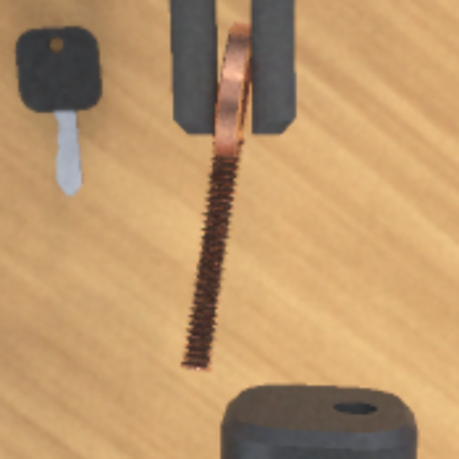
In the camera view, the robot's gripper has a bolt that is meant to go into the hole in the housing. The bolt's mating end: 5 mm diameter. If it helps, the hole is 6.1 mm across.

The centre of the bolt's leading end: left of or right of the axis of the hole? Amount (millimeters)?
Left, 22.8 mm
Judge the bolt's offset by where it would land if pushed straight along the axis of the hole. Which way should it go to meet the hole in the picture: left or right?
Right
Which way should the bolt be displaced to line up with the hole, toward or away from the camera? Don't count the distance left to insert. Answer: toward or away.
toward
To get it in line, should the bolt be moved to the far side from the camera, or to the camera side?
To the camera side, 12.8 mm.
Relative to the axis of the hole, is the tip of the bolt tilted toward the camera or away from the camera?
Toward
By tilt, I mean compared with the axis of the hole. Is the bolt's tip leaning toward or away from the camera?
It's leaning toward the camera.
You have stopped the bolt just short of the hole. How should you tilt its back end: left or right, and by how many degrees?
Left, 6°
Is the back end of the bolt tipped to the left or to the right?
right
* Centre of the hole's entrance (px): [355, 408]
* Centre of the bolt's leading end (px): [195, 369]
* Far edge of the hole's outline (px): [353, 402]
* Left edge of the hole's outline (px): [332, 407]
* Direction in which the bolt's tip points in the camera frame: [-0.15, 0.99, 0.06]
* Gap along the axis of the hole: 1.6 mm
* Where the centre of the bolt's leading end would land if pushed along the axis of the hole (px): [195, 379]
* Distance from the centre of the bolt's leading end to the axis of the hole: 26.2 mm
